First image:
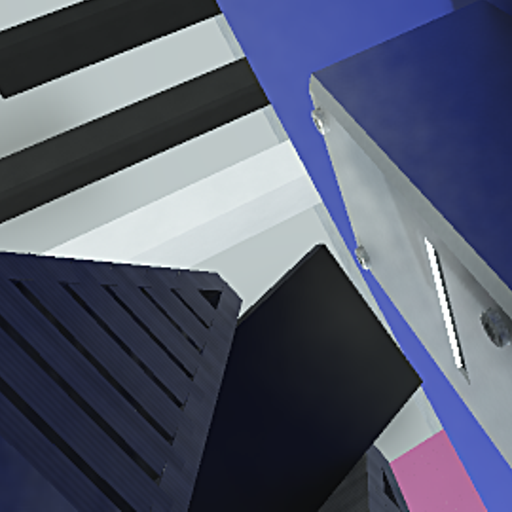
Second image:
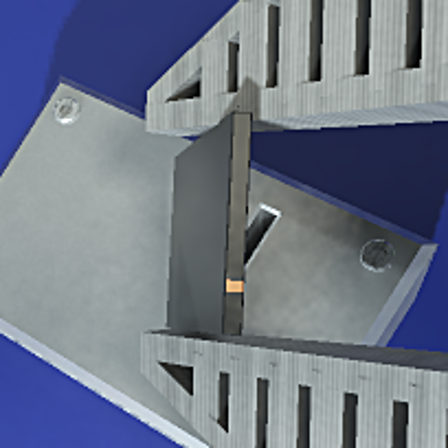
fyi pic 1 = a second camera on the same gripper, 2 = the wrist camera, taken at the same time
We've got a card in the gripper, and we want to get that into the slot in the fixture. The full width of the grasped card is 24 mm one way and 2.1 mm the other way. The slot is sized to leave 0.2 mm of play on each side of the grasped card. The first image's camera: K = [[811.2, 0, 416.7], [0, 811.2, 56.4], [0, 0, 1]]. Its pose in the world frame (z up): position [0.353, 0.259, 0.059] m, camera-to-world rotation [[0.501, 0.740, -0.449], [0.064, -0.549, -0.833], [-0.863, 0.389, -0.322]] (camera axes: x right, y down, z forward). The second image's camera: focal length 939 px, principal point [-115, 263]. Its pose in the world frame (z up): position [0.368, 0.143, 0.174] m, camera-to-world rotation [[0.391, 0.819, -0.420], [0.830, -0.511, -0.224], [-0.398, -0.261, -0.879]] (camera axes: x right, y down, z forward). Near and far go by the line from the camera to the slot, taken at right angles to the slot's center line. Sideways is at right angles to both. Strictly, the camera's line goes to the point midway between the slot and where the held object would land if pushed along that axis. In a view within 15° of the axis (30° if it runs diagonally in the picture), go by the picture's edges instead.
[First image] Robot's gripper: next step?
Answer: Swing the card's back end 17.3 degrees toward the top of the picture and 13.5 degrees further from the camera, pivoting on its leading end. Roll it 28.5 degrees clockwise, as seen from its back end. Shift the card 5 mm toward the bottom of the picture and 4 mm nearer to the camera. Then guide it straight in.
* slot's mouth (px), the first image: [448, 314]
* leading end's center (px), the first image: [371, 312]
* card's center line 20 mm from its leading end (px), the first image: [262, 430]
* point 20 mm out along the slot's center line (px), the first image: [311, 393]
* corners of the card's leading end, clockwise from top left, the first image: [317, 243], [324, 242], [423, 381], [415, 379]
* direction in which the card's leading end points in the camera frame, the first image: [0.62, -0.53, 0.58]
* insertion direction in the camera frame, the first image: [0.86, -0.39, 0.32]
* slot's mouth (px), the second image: [224, 281]
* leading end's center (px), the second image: [177, 243]
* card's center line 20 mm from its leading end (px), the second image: [211, 231]
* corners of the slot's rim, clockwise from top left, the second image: [261, 206], [277, 214], [187, 356], [171, 348]
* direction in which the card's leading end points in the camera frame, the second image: [0.11, 0.05, 0.99]
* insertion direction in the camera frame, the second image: [0.40, 0.26, 0.88]
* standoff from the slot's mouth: 8 mm
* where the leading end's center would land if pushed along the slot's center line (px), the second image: [184, 258]
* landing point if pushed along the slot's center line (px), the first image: [424, 283]
